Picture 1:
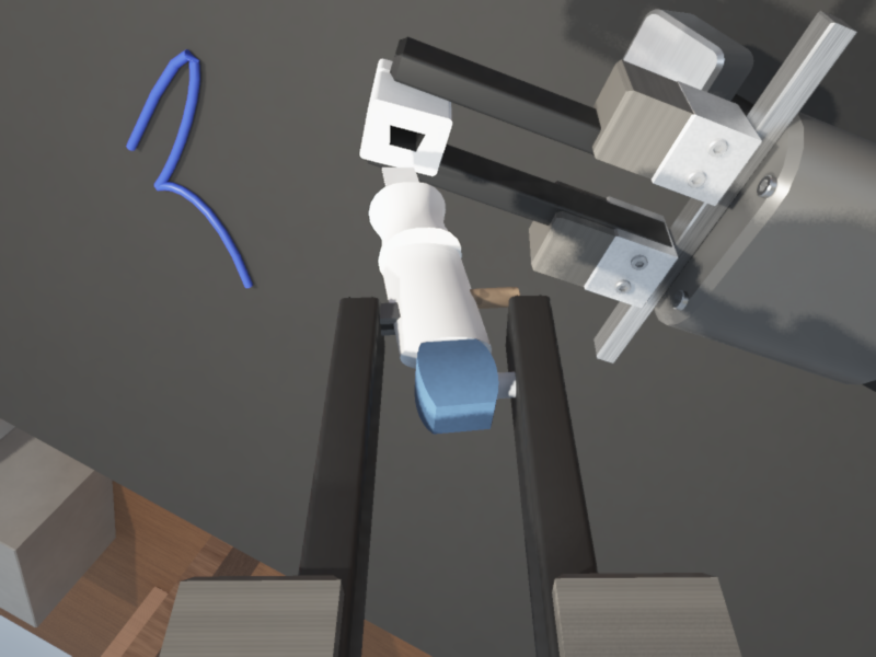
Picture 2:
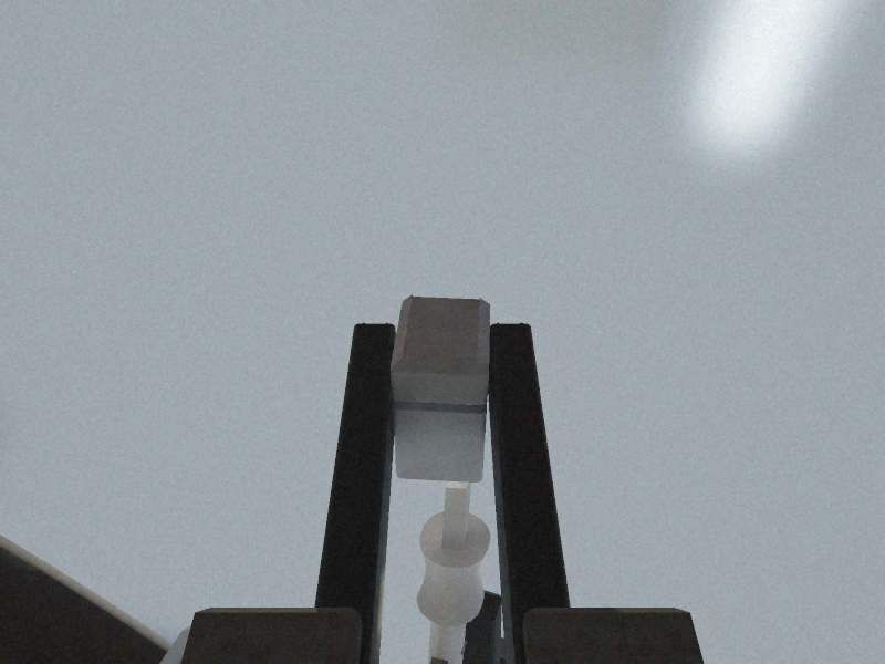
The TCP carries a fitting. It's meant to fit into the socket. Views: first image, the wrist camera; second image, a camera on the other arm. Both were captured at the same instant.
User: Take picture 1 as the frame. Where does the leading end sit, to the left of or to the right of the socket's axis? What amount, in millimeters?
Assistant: Left, 1.0 mm

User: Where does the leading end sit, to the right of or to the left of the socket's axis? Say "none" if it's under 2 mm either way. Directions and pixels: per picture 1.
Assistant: none

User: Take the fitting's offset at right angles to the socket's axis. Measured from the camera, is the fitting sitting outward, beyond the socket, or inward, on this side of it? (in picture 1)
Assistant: Outward

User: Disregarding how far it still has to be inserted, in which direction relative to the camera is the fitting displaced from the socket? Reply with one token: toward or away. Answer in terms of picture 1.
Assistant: away

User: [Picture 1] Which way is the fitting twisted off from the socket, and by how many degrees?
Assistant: Counterclockwise, 11°

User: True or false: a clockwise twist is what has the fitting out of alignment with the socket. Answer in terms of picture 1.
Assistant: False
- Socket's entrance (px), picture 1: [405, 139]
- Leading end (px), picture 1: [397, 174]
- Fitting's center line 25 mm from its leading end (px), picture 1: [416, 245]
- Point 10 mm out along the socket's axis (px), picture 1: [403, 161]
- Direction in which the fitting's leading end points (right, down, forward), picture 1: [-0.18, -0.66, 0.73]
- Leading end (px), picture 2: [459, 478]
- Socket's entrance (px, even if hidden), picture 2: [442, 440]
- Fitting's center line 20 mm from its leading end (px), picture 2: [453, 561]
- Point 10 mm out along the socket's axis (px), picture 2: [442, 479]
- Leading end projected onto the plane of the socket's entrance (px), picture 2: [461, 438]
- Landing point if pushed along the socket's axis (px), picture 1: [399, 151]

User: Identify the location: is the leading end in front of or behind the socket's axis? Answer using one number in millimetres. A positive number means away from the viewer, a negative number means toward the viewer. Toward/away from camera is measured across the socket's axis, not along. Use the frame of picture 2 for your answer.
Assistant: 0.3

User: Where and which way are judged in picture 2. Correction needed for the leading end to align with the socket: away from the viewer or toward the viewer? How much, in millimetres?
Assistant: Toward, 0.3 mm

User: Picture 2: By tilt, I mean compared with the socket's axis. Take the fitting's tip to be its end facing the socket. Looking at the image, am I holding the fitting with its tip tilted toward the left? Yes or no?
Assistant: No

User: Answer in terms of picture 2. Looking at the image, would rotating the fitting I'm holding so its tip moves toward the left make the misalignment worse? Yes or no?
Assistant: No
